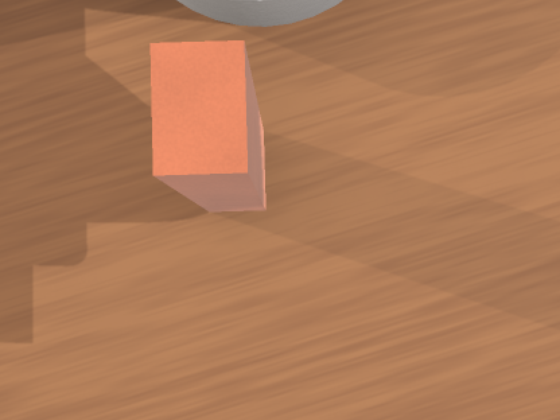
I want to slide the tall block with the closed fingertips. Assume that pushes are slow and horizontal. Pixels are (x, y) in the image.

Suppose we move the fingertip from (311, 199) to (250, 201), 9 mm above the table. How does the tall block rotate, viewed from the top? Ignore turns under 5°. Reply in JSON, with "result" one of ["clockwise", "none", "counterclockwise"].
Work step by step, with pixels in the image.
In the image, it goes mostly left.
The center of mass is at (222, 147). Projected to the push's height, it's at (234, 168).
The push's line passes below the center of mass.
Pushing left, below the center of mass, turns it clockwise.
Answer: {"result": "clockwise"}
